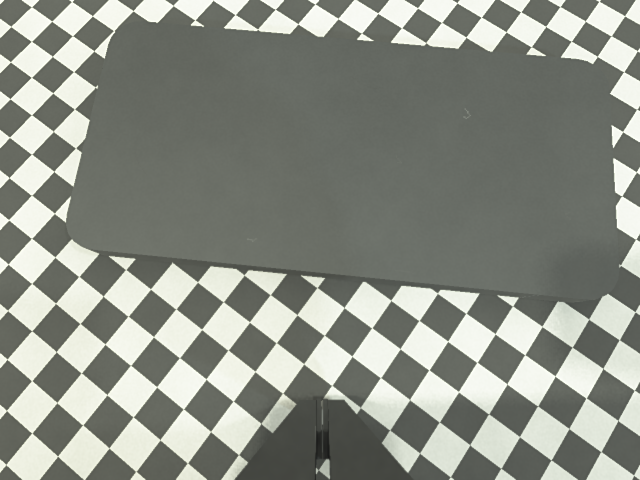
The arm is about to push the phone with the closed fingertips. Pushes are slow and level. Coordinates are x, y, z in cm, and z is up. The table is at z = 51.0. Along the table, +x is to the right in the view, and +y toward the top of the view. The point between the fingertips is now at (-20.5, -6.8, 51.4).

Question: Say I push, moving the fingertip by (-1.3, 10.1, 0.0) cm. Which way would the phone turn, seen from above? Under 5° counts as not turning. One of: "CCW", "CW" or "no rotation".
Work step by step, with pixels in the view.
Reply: The push goes from (322, 411) to (281, 72).
In the view, it goes mostly up.
The center of mass is at (346, 155).
The push's line passes left of the center of mass.
Pushing up, left of the center of mass, turns it clockwise.
Answer: CW
